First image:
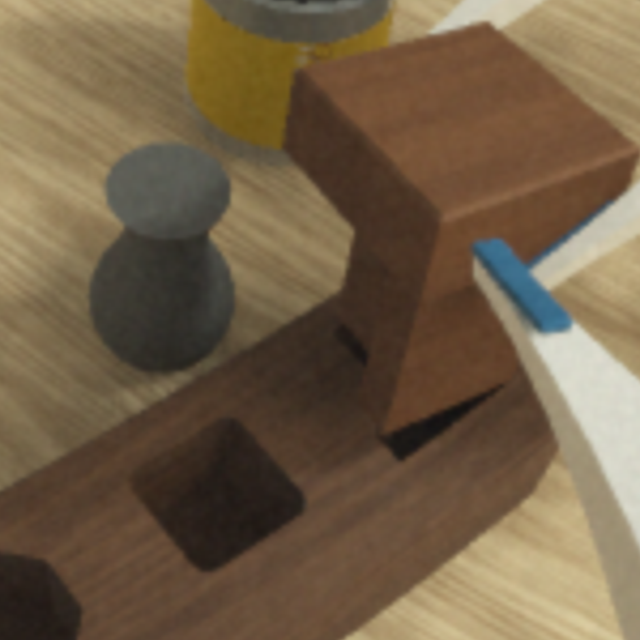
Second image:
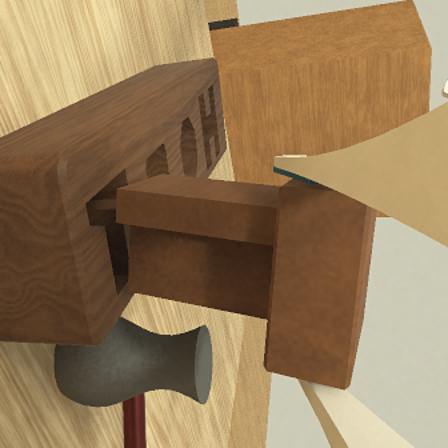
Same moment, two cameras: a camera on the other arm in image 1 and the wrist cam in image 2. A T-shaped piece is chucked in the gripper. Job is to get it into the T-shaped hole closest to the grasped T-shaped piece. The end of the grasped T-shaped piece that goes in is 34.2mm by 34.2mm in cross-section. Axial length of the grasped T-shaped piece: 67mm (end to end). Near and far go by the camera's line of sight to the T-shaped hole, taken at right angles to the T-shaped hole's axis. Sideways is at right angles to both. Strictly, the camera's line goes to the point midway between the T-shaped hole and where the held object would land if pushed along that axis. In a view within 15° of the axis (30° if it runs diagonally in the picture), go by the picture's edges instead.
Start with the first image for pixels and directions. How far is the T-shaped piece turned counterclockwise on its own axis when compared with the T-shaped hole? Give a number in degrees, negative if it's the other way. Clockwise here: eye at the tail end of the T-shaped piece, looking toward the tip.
-10

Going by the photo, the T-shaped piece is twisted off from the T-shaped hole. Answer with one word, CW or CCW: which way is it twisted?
CW

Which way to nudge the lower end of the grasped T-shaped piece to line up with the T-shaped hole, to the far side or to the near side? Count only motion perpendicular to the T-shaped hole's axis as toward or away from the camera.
far side

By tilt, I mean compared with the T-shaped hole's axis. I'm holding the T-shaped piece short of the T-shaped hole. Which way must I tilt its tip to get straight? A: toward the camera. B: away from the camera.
B
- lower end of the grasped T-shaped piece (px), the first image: (404,354)
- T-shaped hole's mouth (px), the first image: (406,366)
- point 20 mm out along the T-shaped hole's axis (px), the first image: (423,316)
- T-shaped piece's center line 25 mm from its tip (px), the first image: (427,271)
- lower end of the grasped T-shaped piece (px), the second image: (139,233)
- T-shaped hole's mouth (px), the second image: (116,236)
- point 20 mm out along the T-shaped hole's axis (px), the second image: (176,234)
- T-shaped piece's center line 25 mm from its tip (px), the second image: (215,245)
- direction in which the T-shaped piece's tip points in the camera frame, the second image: [-0.90, -0.12, 0.43]
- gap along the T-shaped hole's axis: 7.1 mm
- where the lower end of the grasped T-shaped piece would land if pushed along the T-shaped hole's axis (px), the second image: (118,234)
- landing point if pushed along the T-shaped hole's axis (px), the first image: (399,371)

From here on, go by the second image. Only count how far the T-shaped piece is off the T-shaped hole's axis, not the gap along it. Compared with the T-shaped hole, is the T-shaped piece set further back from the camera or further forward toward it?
Further back

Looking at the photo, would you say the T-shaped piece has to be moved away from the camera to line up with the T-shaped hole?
No
